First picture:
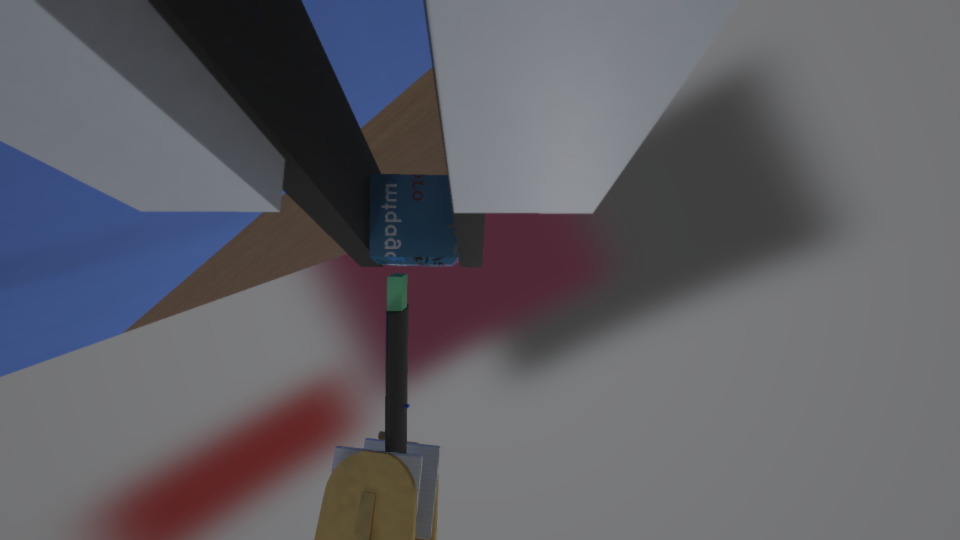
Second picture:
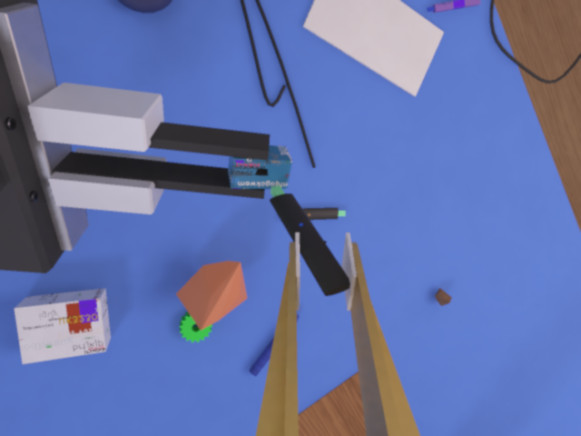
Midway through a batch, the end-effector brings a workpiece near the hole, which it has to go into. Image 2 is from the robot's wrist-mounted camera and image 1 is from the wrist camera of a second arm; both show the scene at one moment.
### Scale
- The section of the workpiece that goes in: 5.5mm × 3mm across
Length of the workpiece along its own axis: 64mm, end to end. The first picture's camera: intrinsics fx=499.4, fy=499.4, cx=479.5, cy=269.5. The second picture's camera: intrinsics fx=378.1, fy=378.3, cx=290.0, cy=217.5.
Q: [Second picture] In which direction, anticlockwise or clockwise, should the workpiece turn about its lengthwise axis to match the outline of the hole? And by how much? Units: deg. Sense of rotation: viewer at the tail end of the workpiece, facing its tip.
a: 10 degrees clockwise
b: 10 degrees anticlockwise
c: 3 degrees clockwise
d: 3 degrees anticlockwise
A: a
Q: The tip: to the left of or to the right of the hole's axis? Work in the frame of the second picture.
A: right
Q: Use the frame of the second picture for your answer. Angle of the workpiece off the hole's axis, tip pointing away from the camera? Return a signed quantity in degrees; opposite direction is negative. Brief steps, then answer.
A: Tip at (275, 188)
50 mm back along its center line: (321, 262)
If it were straight, that would be at (301, 262)
The difference has a component of 7.7 px further from the camera
At about 1.83 px/mm, that's 7.7 / 1.83 = 4.2 mm
Its tail end leans asin(4.2 / 50) = 5° that way, so its tip points nearer to the camera
=> -5
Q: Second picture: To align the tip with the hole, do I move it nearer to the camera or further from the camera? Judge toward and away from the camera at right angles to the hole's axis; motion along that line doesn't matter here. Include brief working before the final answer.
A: The second picture: tip at (275, 188), hole at (262, 172)
The first picture: tip at (398, 275), hole at (430, 265)
Let g be the gap along the axis, d the offset away from the second picture's camera, and s the offset to the right in the second picture
s ≈ 3.5 mm
In the second picture it looks 9.1 mm out along the axis: 0.53 g + 0.85 d - 0.02 s = 9.1
In the first picture it looks 2.2 mm out along the axis: 1.0 g + 0.01 d + 0.01 s = 2.2
Solving: g = 2.1 mm, d = 9.5 mm
=> nearer
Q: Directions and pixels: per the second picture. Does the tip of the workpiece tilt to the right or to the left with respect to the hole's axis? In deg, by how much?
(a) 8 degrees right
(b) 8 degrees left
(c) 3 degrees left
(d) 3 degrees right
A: b
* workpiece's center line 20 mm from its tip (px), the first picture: (397, 362)
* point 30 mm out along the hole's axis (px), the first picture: (428, 411)
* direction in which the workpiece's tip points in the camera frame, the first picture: [0.04, -0.99, -0.16]
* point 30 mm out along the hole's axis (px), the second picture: (274, 210)
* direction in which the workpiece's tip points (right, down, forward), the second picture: [-0.38, -0.61, 0.70]
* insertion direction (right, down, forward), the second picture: [-0.22, -0.60, 0.76]
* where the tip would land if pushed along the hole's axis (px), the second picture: (274, 186)
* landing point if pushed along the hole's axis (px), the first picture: (398, 265)
